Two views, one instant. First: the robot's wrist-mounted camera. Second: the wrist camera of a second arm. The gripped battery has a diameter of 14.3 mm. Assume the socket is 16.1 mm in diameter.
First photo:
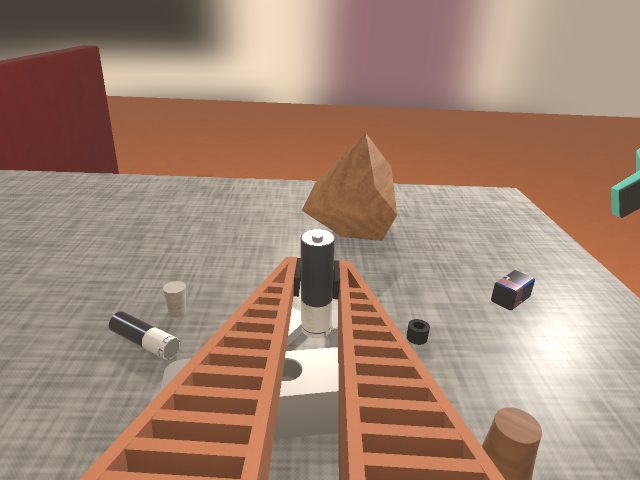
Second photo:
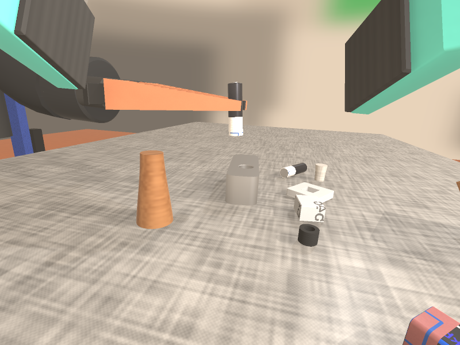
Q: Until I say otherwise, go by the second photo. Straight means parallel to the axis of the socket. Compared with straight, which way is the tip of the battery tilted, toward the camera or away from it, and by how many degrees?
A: Toward the camera, 3°
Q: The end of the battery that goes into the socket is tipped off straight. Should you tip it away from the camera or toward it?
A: away
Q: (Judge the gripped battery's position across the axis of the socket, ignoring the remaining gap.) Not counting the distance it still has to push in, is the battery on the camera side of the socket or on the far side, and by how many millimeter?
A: On the camera side, 12.2 mm.
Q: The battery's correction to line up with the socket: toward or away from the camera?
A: Away
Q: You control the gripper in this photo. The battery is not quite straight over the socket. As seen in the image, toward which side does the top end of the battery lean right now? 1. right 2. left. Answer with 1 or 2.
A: 2
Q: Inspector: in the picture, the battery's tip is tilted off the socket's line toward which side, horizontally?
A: Right
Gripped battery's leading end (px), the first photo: (316, 328)
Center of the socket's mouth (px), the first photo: (286, 369)
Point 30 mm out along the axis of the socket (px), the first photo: (286, 322)
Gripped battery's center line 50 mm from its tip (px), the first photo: (317, 237)
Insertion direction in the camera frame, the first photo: [-0.04, 0.89, 0.45]
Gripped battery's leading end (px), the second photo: (235, 135)
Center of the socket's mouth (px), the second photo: (246, 166)
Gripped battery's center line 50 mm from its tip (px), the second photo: (234, 83)
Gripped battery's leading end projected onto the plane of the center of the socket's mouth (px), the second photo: (234, 168)
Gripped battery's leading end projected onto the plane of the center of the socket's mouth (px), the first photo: (313, 383)
